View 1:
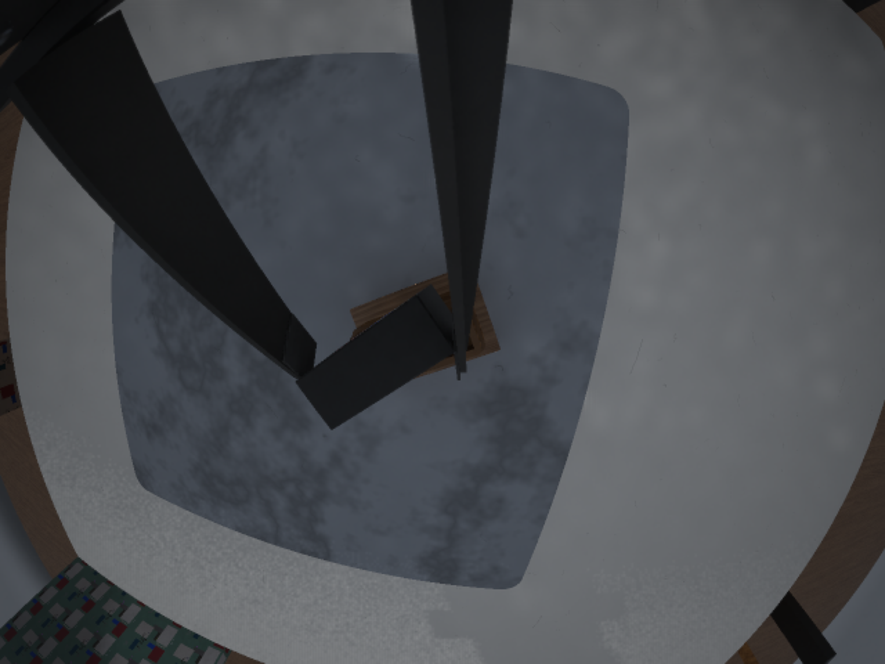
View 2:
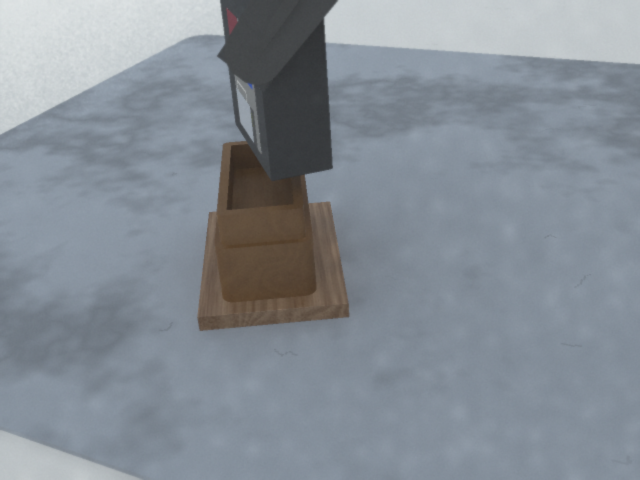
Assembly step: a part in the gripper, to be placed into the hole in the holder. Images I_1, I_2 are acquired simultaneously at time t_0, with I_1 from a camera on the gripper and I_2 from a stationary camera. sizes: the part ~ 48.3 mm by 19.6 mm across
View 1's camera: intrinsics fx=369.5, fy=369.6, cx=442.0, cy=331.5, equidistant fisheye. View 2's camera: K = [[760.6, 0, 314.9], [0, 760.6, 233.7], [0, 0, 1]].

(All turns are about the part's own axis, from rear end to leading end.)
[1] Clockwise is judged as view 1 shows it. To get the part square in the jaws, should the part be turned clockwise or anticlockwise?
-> clockwise

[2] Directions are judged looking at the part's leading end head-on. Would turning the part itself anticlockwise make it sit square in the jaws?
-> yes

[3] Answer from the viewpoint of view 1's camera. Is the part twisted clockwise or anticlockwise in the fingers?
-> anticlockwise

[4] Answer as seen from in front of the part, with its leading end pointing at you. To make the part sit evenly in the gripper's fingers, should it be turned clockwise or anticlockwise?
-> anticlockwise
